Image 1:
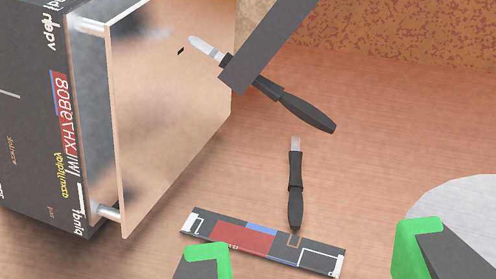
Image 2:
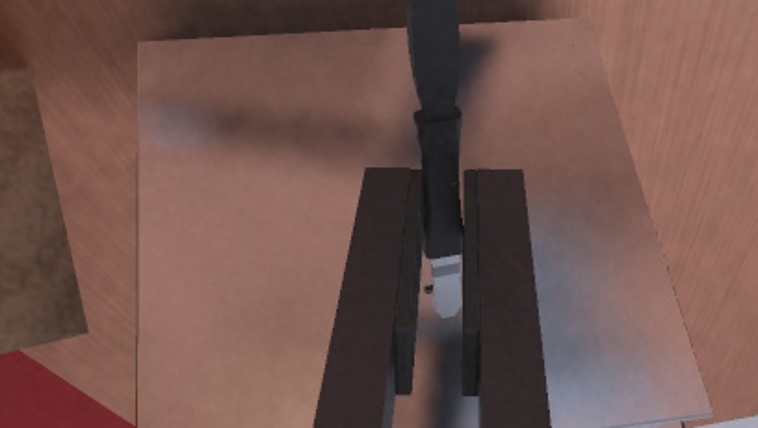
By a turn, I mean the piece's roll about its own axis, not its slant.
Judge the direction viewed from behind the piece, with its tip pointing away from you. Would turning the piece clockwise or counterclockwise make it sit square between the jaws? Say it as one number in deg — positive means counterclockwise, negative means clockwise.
-15
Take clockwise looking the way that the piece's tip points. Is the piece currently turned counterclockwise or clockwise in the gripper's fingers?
Counterclockwise
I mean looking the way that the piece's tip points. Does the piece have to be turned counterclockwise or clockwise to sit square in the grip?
Clockwise
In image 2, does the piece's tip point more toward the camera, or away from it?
Away
